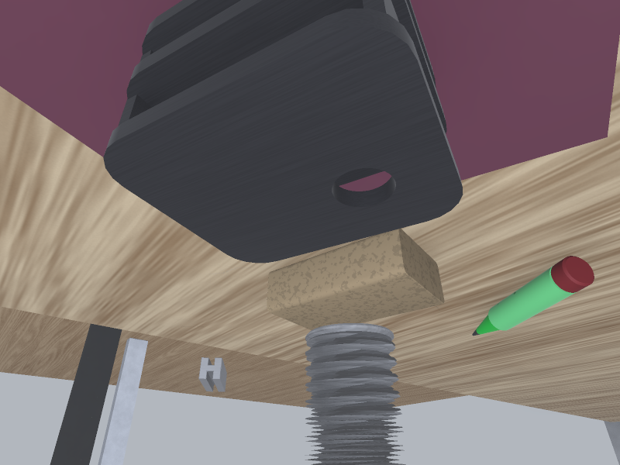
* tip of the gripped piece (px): (349, 334)
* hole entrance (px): (363, 188)
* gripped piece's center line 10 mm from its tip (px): (353, 417)
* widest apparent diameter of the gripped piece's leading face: 87 px
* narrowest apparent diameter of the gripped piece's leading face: 22 px
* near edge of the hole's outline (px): (362, 168)
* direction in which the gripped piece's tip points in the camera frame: [0.00, -0.88, 0.47]
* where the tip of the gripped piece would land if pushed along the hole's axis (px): (338, 147)
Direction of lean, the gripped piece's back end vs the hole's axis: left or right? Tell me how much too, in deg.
left, 1°
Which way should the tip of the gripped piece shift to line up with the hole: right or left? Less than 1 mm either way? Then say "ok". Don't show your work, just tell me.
right
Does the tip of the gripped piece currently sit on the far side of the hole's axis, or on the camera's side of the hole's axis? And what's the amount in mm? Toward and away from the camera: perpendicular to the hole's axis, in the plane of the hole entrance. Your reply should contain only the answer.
camera's side, 12.7 mm
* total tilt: 3°
